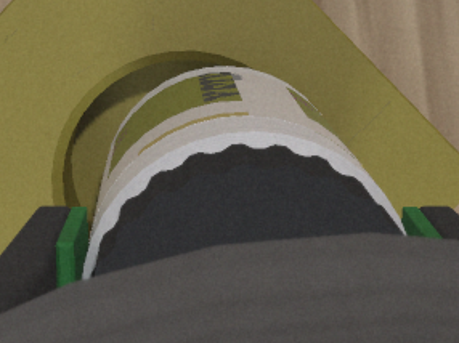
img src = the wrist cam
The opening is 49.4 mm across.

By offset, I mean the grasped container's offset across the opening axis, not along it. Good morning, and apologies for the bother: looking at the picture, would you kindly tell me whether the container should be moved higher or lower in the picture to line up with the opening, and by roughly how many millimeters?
Lower, by 1.5 mm
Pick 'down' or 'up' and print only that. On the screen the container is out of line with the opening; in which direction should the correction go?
down
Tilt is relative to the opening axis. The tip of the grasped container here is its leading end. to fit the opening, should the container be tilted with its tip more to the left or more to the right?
right
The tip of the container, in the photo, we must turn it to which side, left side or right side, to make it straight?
right
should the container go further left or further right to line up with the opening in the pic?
further left
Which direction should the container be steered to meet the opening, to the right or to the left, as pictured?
It should be steered to the left.
